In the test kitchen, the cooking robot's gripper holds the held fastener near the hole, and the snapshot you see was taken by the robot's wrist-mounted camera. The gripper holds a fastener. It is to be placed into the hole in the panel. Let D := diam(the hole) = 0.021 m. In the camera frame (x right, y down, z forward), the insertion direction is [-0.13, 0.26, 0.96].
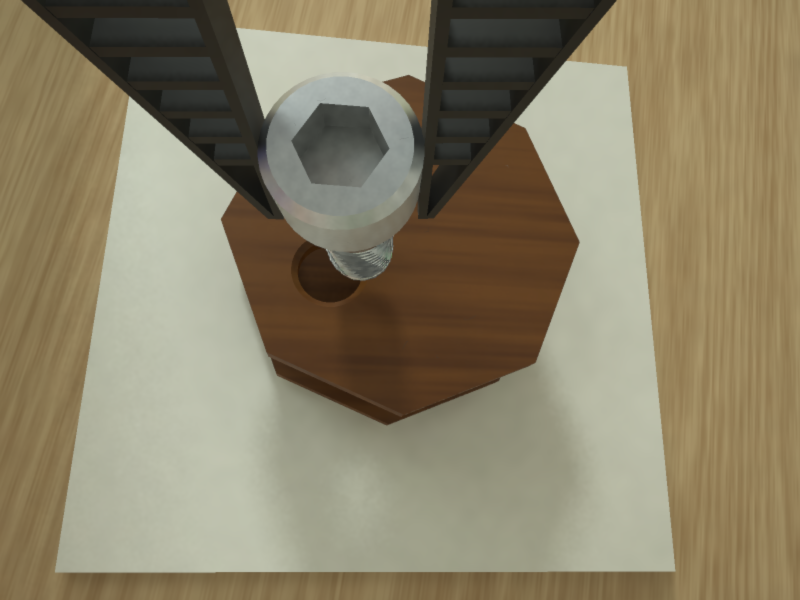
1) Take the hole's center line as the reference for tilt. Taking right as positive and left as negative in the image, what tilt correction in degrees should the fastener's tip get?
-5.8°
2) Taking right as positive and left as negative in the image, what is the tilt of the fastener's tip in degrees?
5.8°
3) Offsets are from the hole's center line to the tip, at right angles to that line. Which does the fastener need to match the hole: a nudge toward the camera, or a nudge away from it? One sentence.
It needs a nudge toward the camera.
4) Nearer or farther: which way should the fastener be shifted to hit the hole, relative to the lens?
Nearer
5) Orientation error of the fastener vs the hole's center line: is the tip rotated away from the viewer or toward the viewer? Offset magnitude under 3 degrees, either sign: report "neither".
away
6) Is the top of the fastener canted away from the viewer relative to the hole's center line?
no
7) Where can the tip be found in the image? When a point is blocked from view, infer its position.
(361, 249)
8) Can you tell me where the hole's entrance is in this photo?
(330, 269)
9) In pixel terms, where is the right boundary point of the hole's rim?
(362, 273)
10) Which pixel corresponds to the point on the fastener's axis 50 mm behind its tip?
(350, 196)
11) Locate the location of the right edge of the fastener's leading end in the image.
(390, 253)
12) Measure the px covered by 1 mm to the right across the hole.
3.1
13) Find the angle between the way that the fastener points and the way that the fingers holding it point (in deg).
10.0 degrees
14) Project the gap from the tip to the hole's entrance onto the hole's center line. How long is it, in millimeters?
11.1 mm
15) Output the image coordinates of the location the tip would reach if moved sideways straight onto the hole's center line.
(330, 258)
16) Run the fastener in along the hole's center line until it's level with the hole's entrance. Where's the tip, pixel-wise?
(359, 261)
